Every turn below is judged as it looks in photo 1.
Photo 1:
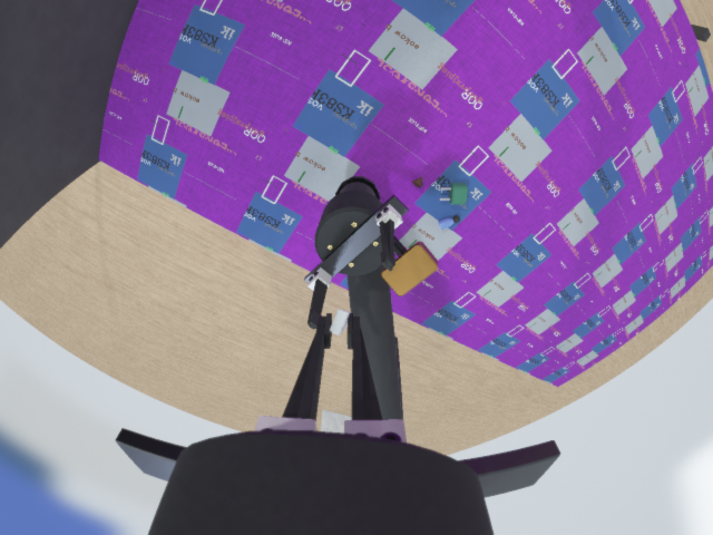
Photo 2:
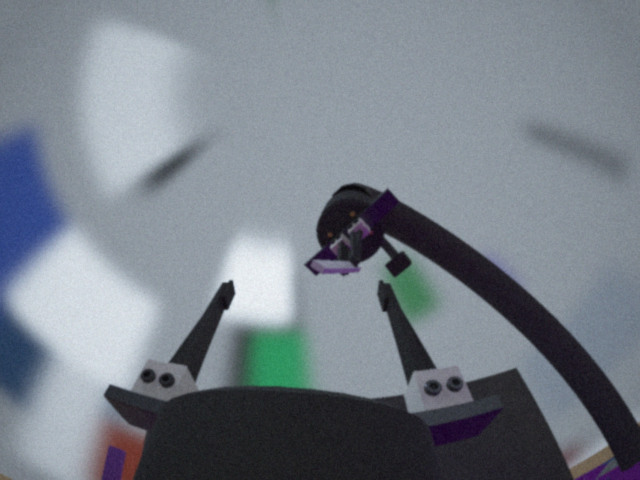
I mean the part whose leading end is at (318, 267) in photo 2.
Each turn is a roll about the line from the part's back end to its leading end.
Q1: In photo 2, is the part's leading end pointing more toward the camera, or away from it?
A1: toward
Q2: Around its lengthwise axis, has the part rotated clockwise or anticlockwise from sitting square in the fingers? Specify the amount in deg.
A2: clockwise, 22 deg
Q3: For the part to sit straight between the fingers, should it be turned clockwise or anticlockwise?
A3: anticlockwise
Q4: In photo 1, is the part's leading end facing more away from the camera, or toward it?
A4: away
